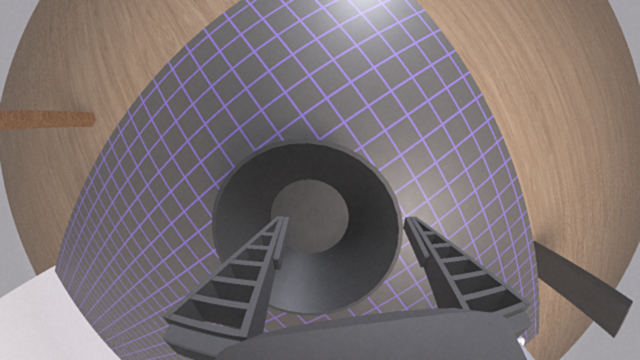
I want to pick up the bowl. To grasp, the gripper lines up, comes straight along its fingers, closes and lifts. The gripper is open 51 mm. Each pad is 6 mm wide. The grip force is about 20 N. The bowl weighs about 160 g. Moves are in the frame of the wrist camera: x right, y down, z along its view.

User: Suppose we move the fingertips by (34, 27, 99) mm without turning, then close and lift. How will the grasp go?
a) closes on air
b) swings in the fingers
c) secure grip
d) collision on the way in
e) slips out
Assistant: b

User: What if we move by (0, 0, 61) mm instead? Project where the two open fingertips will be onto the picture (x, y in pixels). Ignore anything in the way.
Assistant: (301, 206) and (373, 206)

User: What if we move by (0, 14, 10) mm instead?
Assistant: (293, 246) and (395, 245)

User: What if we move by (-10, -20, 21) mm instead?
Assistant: (276, 177) and (373, 178)

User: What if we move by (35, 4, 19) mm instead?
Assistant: (360, 223) and (446, 220)
